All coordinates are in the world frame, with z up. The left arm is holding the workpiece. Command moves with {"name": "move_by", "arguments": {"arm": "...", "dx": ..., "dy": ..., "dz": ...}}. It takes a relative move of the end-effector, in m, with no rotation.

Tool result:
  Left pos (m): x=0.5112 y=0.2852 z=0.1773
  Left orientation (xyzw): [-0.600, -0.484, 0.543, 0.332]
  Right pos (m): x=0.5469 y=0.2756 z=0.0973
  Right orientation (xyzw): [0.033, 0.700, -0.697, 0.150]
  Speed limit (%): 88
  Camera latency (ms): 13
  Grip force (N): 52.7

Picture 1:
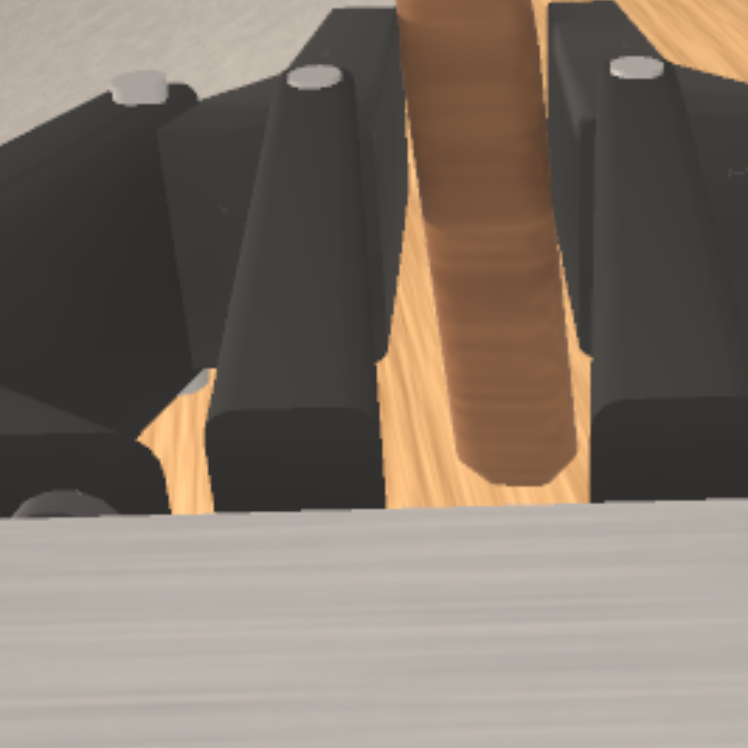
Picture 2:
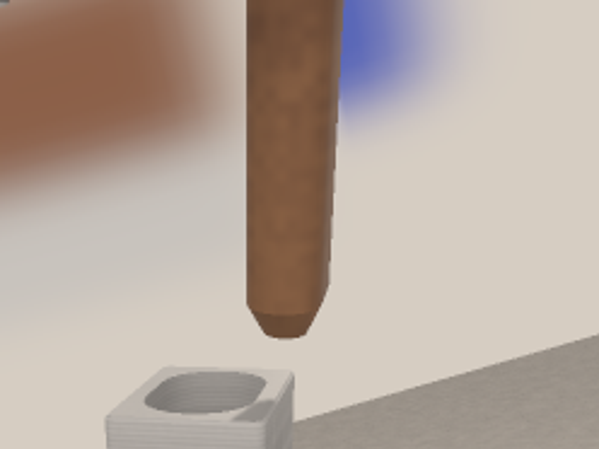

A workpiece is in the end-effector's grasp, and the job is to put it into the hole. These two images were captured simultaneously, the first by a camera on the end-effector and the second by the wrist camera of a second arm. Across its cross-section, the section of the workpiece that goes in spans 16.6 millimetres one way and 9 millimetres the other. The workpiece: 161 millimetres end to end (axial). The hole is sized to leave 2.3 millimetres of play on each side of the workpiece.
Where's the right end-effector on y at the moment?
0.2756 m
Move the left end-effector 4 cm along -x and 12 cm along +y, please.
{"name": "move_by", "arguments": {"arm": "left", "dx": -0.0400, "dy": 0.1200, "dz": 0.0000}}
